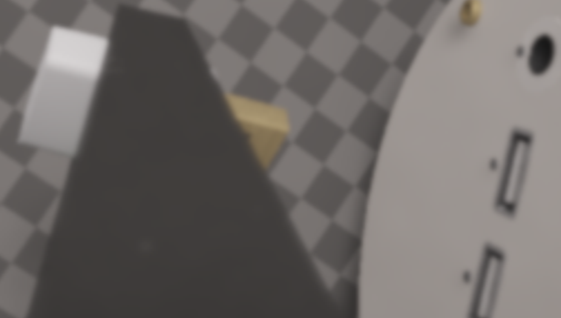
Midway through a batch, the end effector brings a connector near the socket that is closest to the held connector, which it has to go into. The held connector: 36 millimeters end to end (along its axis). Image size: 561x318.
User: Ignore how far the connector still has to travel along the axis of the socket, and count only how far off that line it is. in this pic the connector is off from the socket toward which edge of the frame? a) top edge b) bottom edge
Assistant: b
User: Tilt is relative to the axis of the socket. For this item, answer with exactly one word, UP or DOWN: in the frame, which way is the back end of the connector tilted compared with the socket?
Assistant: UP
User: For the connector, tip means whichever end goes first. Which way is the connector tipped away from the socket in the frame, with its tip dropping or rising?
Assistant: dropping
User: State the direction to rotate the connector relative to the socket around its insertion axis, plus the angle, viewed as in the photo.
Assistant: counterclockwise, 35°
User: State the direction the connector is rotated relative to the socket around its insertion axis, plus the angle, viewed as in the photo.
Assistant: clockwise, 35°
